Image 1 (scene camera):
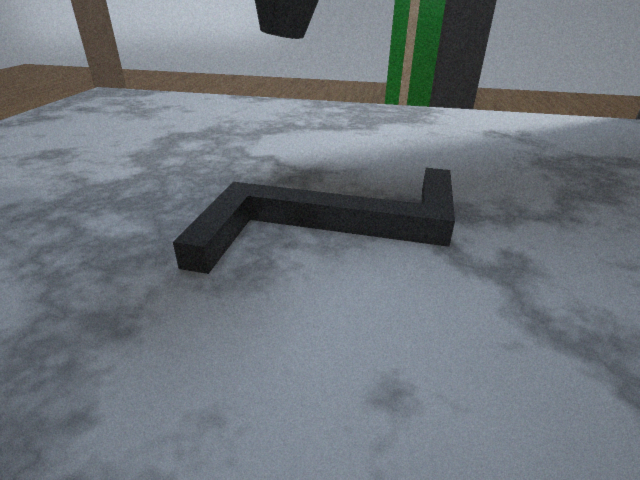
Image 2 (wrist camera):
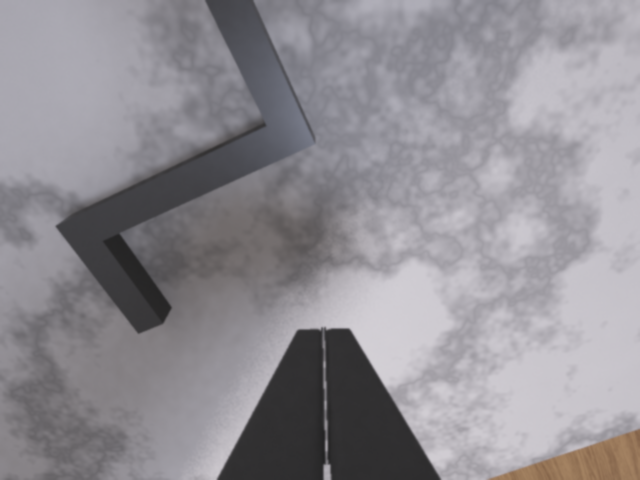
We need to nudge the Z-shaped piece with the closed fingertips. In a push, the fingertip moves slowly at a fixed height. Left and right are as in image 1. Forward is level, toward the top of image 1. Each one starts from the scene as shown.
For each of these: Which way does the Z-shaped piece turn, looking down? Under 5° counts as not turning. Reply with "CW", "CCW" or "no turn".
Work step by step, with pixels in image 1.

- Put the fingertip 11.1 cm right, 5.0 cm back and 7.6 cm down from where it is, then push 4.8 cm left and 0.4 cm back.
Center of mass: [334, 212]
Path: [490, 211] to [400, 214]
The line of the push goes through the center of mass.
That leaves almost no lever to turn it.
Answer: no turn

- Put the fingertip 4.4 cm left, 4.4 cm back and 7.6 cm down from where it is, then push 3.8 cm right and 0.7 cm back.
Center of mass: [334, 212]
Path: [197, 201] to [267, 209]
The line of the push goes through the center of mass.
That leaves almost no lever to turn it.
Answer: no turn

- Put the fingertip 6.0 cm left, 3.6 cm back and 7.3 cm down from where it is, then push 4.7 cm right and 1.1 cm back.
Center of mass: [334, 212]
Path: [171, 189] to [255, 200]
Looking along the push, its line passes 0.1 cm left of the center of mass.
That leaves almost no lever to turn it.
Answer: no turn

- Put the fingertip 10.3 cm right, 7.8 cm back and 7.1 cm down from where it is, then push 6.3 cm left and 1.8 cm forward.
Center of mass: [334, 212]
Path: [496, 231] to [356, 211]
Looking along the push, its line passes 0.1 cm right of the center of mass.
That leaves almost no lever to turn it.
Answer: no turn
